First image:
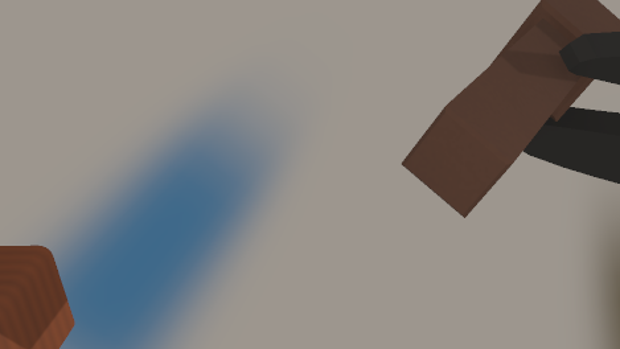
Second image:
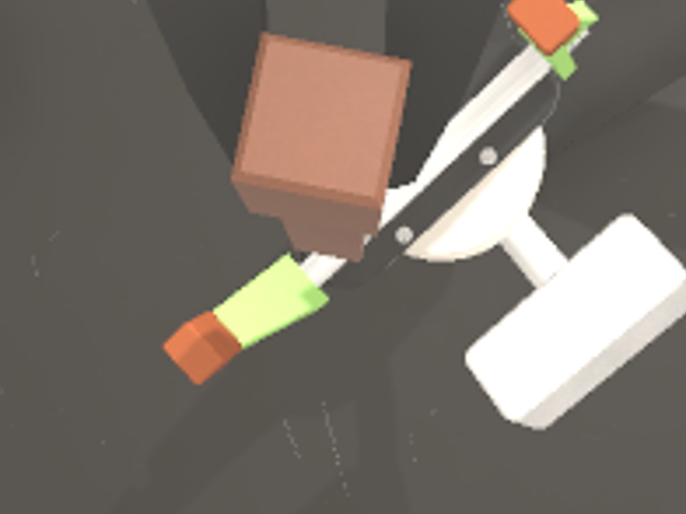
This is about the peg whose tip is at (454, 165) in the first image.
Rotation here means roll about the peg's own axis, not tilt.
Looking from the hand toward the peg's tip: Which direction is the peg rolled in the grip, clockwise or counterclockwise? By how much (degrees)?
clockwise, 11°
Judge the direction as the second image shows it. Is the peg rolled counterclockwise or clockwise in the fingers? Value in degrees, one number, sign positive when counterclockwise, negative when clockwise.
-11
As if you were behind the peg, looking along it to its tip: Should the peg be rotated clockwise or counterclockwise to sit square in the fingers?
counterclockwise
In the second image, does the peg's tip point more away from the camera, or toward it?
away
